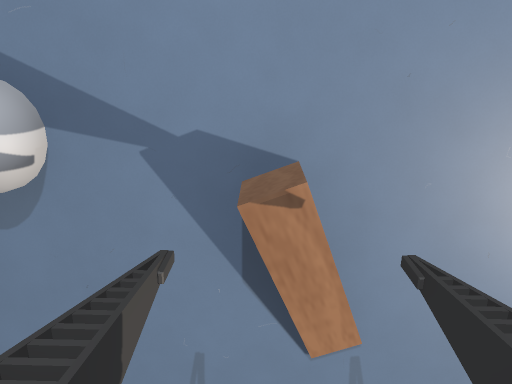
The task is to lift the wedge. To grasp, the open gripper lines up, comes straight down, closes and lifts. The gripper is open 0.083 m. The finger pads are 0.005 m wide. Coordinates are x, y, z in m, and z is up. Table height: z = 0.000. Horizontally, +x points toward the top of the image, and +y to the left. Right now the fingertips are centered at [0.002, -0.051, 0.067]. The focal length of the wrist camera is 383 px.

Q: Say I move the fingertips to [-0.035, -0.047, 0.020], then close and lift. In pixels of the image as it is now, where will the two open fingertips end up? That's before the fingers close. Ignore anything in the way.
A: [192, 279] and [354, 283]

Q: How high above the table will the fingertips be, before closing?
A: 0.020 m

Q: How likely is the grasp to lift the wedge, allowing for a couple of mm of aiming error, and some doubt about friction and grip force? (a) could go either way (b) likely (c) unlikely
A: a

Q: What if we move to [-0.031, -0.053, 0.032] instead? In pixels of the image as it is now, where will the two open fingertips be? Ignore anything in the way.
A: [200, 285] and [374, 289]

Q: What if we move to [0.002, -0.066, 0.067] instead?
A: [216, 256] and [443, 260]
